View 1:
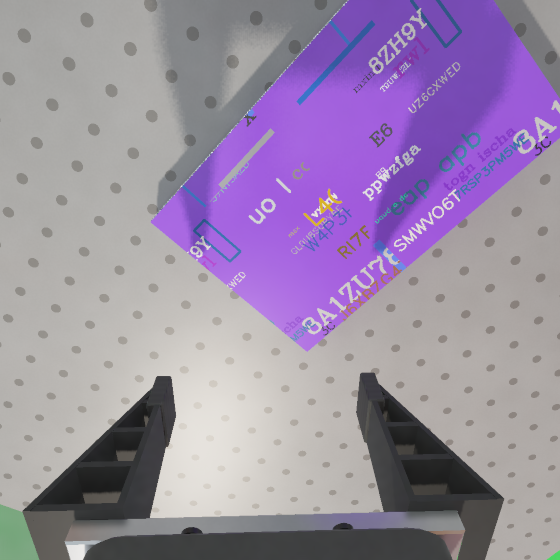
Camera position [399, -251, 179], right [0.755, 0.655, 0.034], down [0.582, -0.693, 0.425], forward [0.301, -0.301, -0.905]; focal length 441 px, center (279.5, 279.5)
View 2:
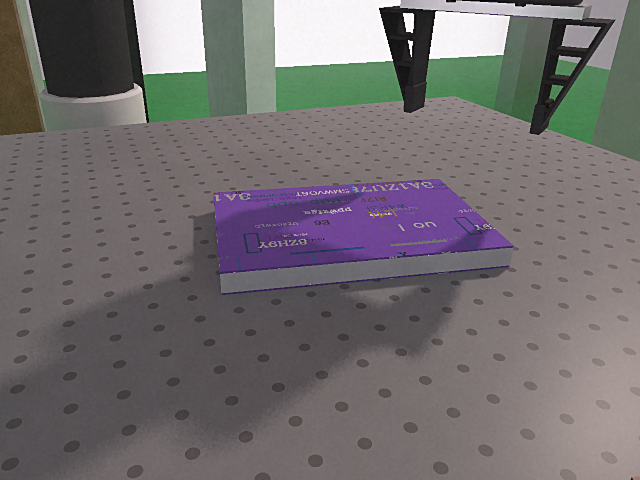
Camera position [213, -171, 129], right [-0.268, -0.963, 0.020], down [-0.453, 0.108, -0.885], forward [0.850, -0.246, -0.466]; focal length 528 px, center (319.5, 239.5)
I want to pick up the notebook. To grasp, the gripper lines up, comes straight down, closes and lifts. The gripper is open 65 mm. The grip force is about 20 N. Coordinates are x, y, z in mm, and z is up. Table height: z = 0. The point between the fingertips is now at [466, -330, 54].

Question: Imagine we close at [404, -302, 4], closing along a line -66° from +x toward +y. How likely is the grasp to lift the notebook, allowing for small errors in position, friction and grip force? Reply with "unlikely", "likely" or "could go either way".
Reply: unlikely
